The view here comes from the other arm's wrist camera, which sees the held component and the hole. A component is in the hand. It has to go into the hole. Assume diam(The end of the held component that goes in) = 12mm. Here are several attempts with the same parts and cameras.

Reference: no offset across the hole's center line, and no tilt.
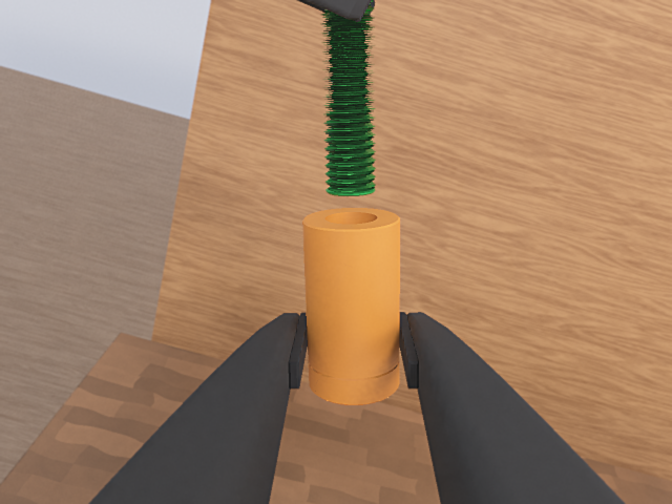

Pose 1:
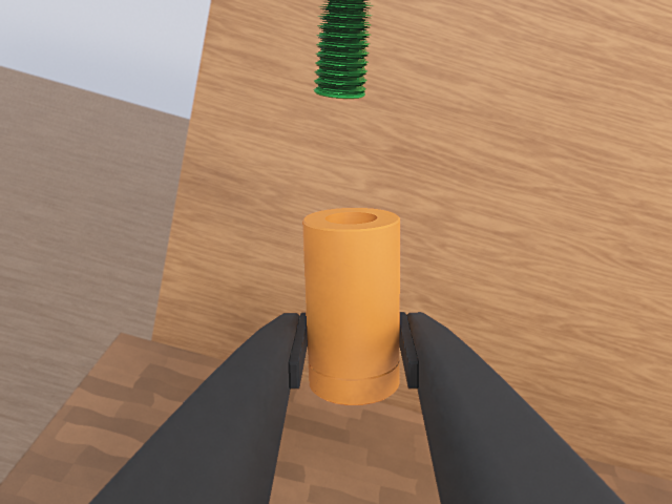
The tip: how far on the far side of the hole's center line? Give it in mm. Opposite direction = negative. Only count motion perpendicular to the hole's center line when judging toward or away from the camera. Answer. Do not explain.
-0.2
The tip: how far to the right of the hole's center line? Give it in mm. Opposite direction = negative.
-2.1

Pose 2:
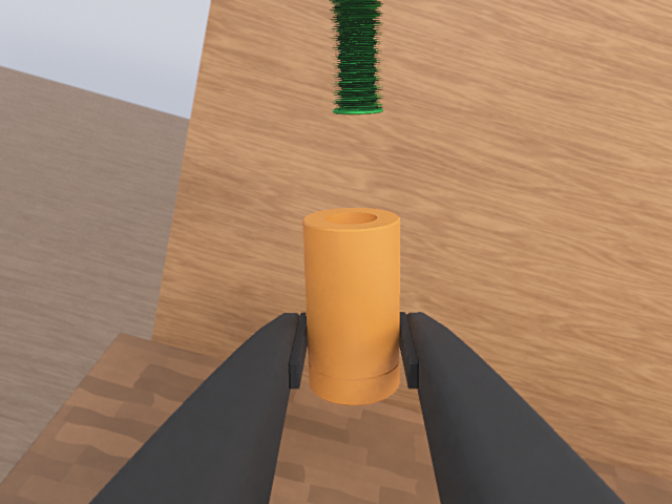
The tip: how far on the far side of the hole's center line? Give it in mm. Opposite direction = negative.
-0.1
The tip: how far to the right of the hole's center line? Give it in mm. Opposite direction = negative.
2.0

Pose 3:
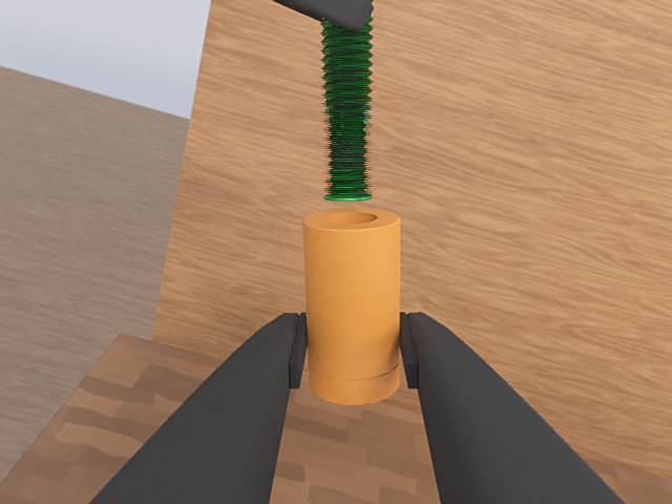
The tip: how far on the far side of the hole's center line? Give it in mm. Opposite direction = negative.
-1.4
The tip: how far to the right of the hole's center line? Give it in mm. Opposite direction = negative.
-0.7

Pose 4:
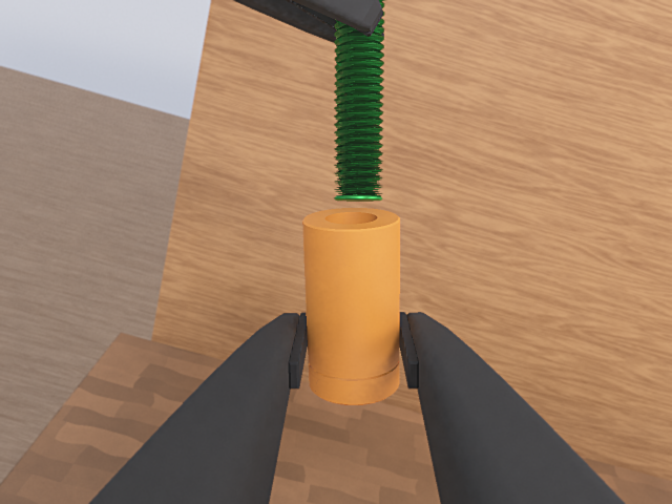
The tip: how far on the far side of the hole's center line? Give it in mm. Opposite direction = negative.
2.0
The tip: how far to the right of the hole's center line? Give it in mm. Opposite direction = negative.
1.7

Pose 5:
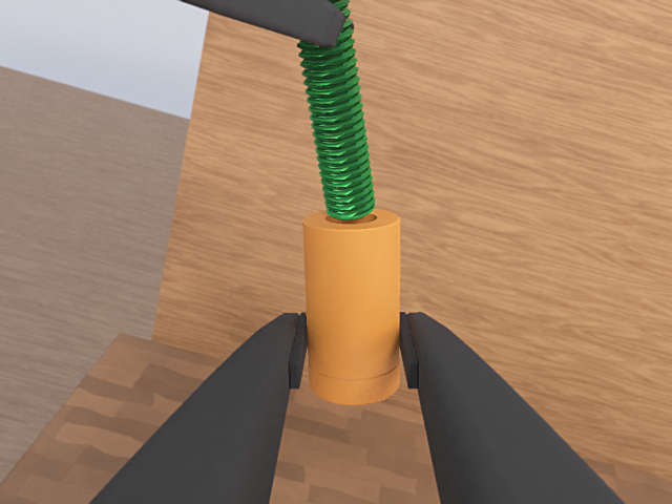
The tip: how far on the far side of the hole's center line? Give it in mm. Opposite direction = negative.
0.0
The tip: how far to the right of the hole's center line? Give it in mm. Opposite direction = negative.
0.0

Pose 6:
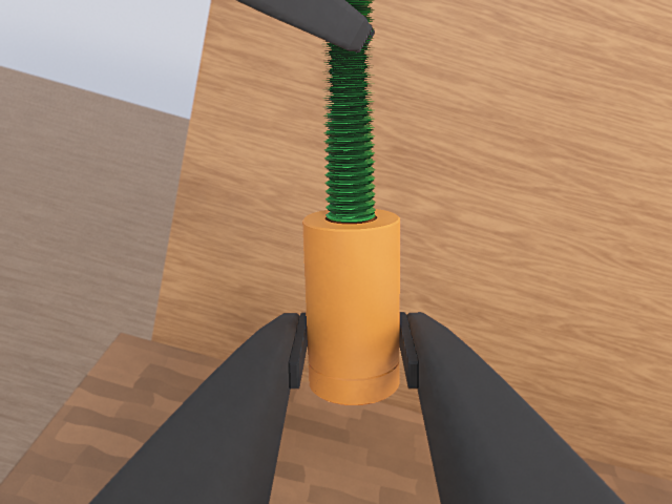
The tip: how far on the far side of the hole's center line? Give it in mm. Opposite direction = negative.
0.1
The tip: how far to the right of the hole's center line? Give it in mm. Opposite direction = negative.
-0.1

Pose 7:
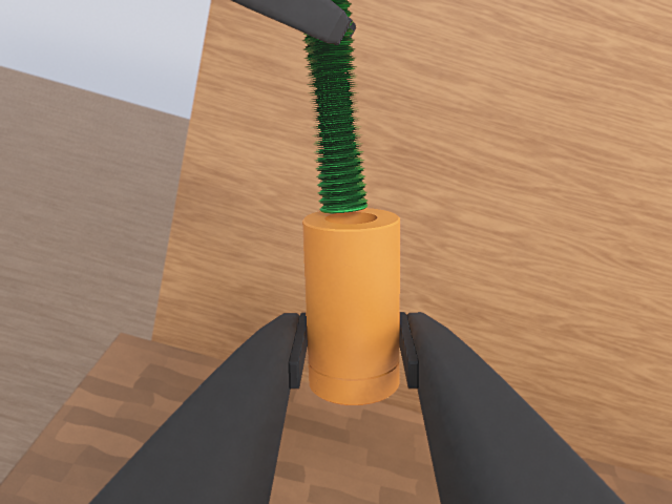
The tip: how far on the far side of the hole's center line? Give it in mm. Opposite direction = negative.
1.7
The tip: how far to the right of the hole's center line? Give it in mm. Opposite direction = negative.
-1.7
